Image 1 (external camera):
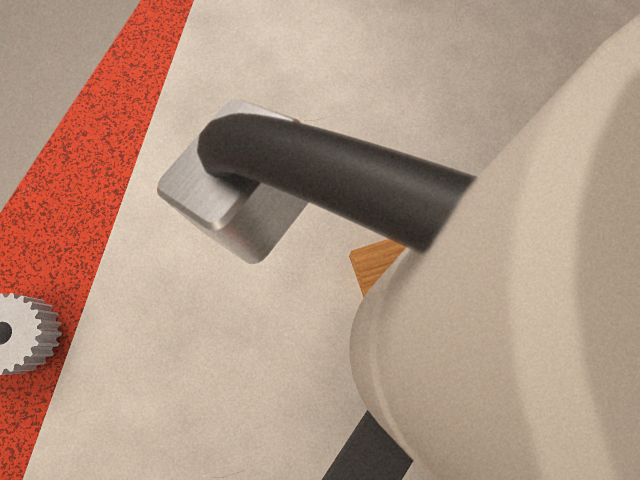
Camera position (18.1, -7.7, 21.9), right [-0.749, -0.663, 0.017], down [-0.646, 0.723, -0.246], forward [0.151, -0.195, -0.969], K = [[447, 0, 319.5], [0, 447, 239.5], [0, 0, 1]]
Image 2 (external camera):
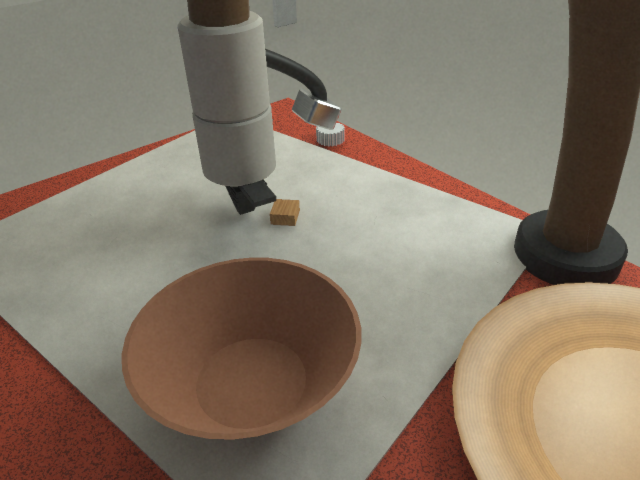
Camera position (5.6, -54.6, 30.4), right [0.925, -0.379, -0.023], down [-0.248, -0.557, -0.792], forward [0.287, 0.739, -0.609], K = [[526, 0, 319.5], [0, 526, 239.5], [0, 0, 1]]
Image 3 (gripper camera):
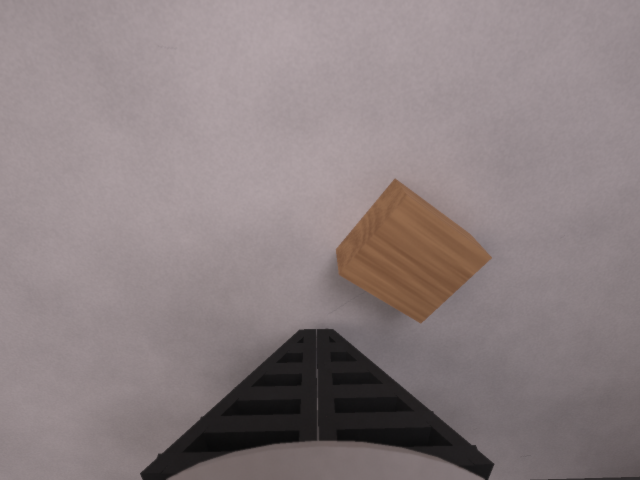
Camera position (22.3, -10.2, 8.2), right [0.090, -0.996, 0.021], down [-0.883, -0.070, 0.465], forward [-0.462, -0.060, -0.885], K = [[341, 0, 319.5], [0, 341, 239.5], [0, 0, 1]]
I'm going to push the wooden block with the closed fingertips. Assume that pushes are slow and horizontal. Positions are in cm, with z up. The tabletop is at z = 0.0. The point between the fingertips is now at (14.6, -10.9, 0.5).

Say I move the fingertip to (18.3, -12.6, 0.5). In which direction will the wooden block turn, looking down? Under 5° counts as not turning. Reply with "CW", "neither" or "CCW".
CW

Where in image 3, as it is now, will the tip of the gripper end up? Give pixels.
(395, 244)

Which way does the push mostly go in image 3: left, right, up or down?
up
